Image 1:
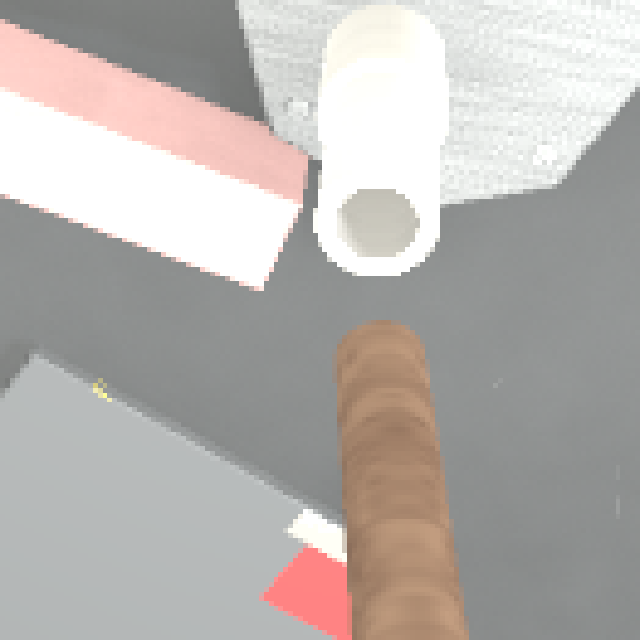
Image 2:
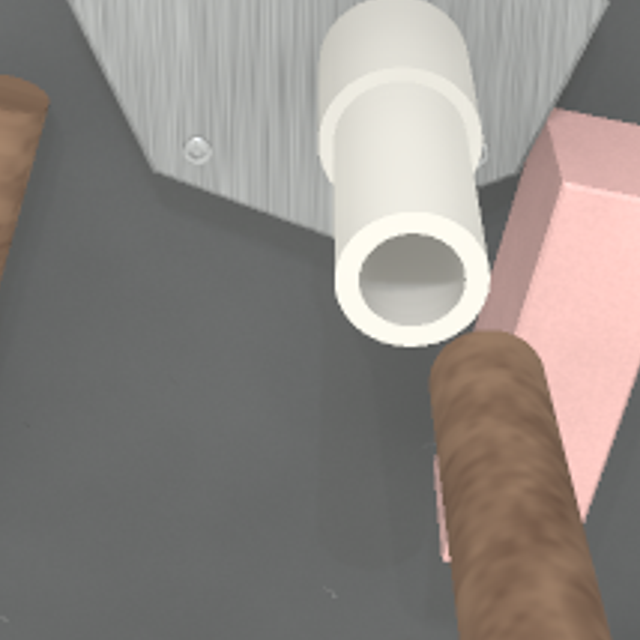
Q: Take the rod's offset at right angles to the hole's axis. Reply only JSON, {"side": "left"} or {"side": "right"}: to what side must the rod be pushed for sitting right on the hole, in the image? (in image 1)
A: {"side": "left"}
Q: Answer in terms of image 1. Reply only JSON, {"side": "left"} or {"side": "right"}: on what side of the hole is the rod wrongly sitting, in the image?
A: {"side": "right"}
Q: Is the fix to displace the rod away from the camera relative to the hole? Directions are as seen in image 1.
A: No
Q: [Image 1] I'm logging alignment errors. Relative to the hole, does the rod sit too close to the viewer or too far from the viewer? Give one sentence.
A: It sits too far from the viewer.
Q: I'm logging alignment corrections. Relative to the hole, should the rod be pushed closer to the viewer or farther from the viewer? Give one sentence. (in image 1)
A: It should be pushed closer to the viewer.
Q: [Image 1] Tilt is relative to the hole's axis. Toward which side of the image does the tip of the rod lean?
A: Left
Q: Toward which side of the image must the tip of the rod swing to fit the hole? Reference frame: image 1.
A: Right
